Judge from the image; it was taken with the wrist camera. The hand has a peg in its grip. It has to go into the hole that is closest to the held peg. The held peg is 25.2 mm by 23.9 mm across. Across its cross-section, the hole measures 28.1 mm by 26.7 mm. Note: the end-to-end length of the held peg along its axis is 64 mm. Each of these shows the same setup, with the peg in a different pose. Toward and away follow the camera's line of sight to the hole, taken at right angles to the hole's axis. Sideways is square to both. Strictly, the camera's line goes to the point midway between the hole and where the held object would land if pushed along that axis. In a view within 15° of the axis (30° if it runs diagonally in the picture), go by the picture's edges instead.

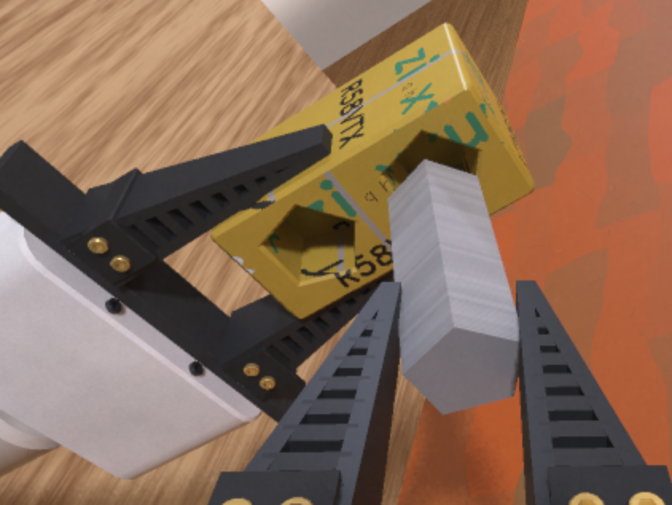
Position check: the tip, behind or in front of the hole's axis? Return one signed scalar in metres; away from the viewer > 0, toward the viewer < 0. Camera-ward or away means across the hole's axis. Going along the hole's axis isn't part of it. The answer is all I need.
0.0006
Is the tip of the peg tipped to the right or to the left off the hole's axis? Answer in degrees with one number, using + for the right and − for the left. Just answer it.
0
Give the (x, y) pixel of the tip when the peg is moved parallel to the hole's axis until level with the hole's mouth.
[432, 180]

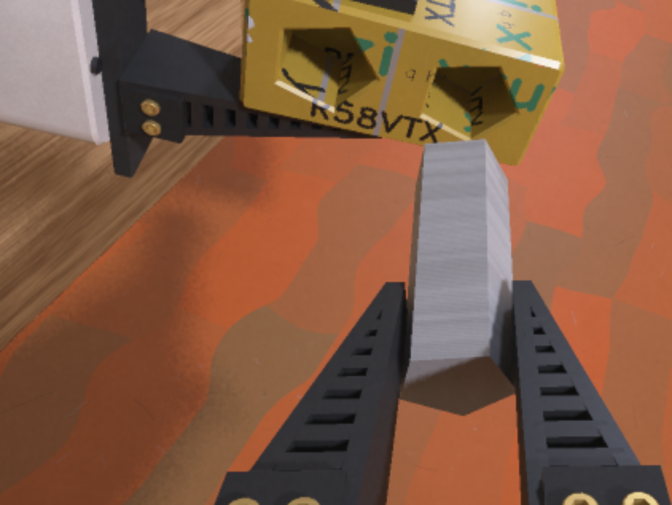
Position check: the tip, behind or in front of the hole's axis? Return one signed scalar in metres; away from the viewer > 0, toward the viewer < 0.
-0.0001
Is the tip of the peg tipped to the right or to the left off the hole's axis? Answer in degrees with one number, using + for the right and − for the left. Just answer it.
0
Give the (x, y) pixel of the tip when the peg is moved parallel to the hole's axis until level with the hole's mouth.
[460, 102]

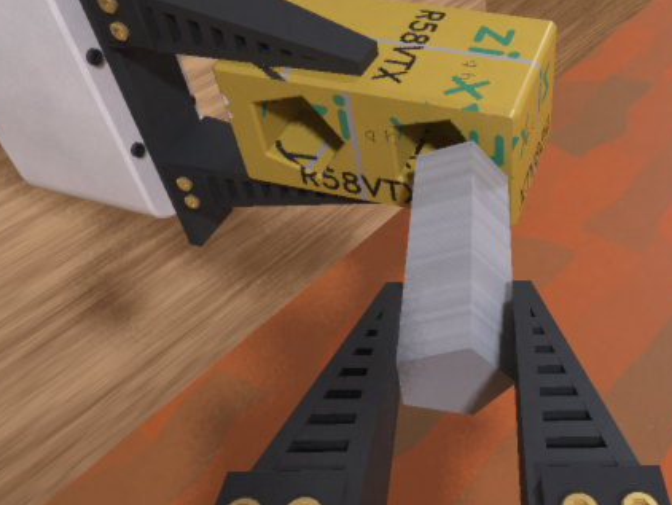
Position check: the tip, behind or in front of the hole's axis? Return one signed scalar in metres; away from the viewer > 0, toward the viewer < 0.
-0.0033
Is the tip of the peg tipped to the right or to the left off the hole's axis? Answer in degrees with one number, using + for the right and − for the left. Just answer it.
-15
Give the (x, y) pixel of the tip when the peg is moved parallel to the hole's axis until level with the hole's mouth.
[464, 165]

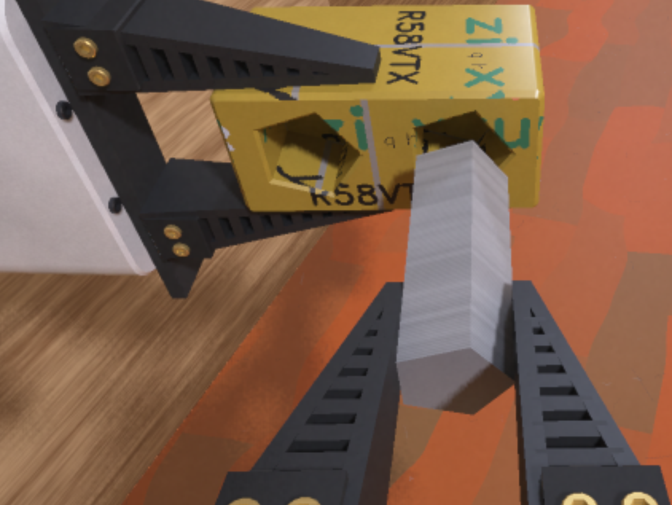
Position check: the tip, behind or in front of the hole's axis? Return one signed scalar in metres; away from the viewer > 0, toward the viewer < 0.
0.0000
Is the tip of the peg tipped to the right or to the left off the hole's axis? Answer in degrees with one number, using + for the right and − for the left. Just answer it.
0
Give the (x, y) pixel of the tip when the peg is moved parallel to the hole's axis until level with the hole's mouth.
[459, 155]

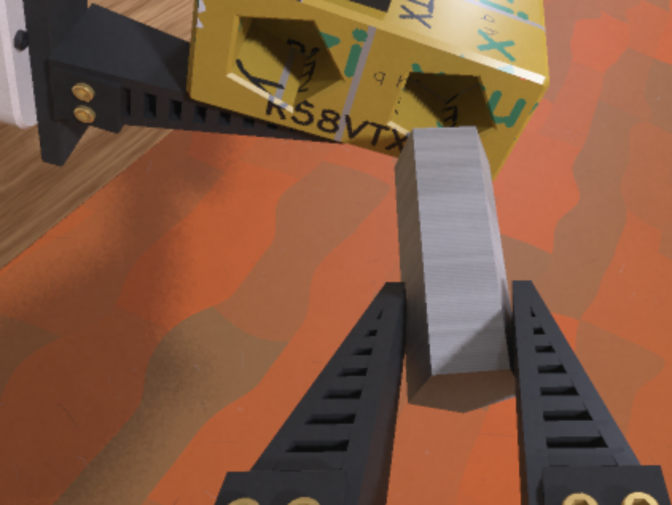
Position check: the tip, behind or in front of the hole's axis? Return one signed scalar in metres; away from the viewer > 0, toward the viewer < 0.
0.0030
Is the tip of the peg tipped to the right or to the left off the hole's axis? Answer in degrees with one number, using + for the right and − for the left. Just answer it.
-8
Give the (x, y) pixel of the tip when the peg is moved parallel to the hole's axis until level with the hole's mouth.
[445, 122]

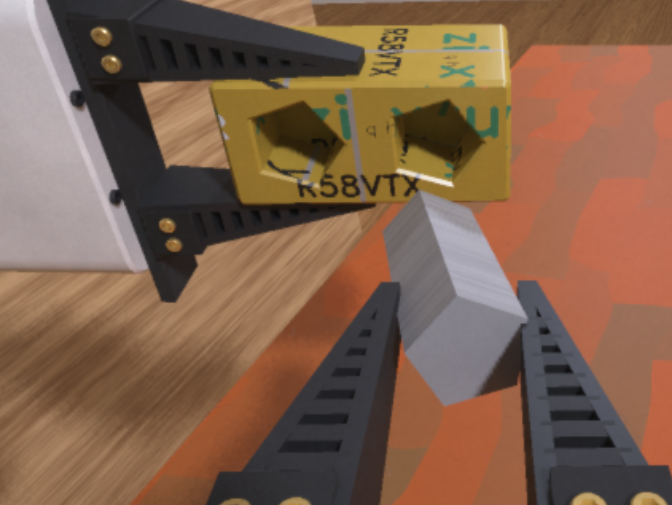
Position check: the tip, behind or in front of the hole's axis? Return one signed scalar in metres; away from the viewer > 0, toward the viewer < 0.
0.0125
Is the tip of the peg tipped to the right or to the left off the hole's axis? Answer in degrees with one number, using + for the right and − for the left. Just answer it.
-9
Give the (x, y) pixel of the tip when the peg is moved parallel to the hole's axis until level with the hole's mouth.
[435, 180]

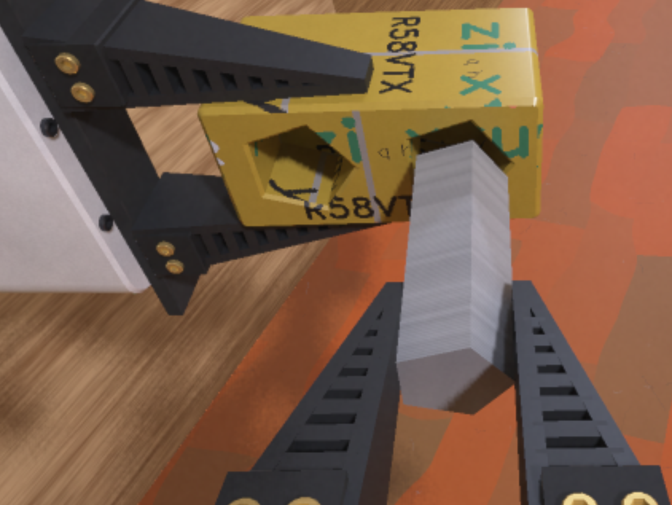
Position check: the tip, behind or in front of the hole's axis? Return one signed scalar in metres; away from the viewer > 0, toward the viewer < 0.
0.0022
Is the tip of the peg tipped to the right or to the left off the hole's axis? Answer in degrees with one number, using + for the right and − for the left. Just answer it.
0
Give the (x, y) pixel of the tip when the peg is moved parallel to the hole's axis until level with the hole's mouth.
[458, 172]

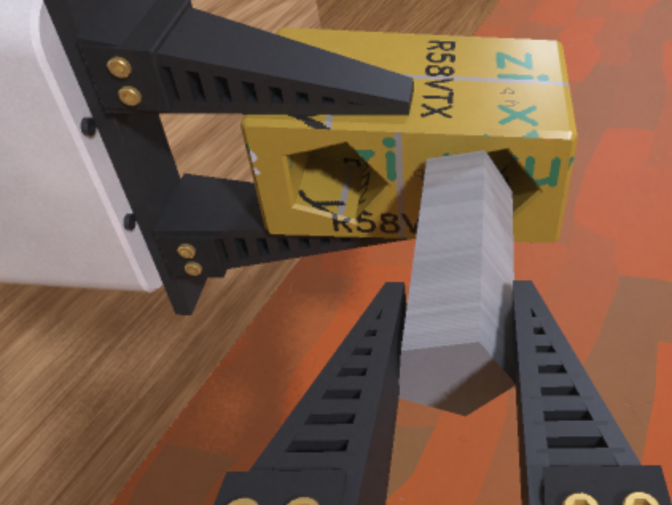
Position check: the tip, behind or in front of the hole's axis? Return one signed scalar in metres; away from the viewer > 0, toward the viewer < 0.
-0.0038
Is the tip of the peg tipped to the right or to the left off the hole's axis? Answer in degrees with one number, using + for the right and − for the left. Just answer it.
1
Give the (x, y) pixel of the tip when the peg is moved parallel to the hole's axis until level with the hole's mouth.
[464, 179]
